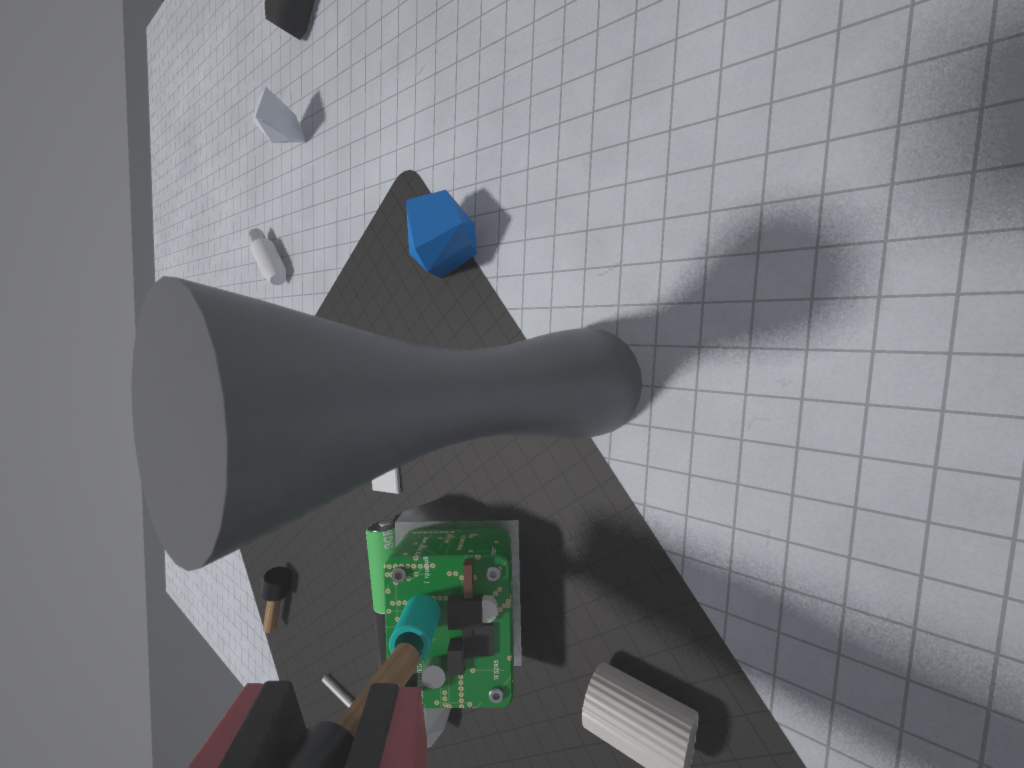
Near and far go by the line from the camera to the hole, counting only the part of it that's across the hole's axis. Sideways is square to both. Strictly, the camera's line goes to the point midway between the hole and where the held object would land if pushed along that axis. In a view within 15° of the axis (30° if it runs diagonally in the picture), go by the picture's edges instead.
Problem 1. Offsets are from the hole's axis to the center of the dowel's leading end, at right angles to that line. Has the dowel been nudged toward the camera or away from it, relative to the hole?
Away from it
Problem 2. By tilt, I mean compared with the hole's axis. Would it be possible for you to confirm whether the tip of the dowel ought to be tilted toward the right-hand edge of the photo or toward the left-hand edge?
It ought to be tilted toward the left-hand edge.
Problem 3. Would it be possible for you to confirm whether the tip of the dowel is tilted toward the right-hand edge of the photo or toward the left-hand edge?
It is tilted toward the right-hand edge.
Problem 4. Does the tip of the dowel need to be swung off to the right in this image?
No.
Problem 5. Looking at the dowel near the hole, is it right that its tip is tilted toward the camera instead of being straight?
Yes
